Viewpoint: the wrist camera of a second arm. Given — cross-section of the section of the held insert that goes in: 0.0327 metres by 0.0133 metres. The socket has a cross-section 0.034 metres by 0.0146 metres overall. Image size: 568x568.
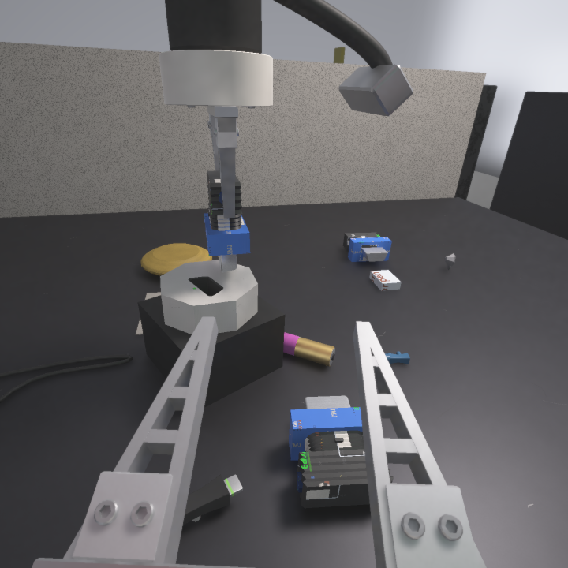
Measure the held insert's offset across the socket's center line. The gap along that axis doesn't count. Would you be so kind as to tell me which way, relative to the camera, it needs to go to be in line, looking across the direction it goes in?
Toward the camera

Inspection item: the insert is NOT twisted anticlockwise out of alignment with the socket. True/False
True

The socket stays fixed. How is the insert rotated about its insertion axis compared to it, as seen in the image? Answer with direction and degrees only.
clockwise 26.8 degrees

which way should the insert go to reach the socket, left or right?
left

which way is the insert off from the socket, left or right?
right

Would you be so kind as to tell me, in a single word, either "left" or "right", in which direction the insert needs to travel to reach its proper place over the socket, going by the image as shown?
left
